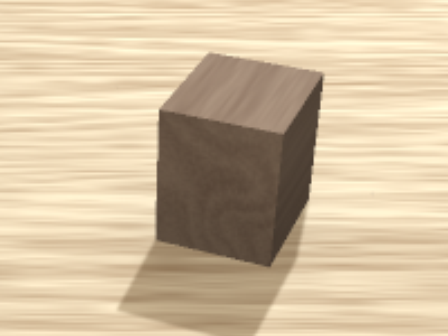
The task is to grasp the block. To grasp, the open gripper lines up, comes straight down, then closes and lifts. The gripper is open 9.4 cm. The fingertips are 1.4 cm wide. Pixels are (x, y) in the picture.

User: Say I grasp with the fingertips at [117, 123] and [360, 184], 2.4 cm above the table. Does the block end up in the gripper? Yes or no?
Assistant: Yes
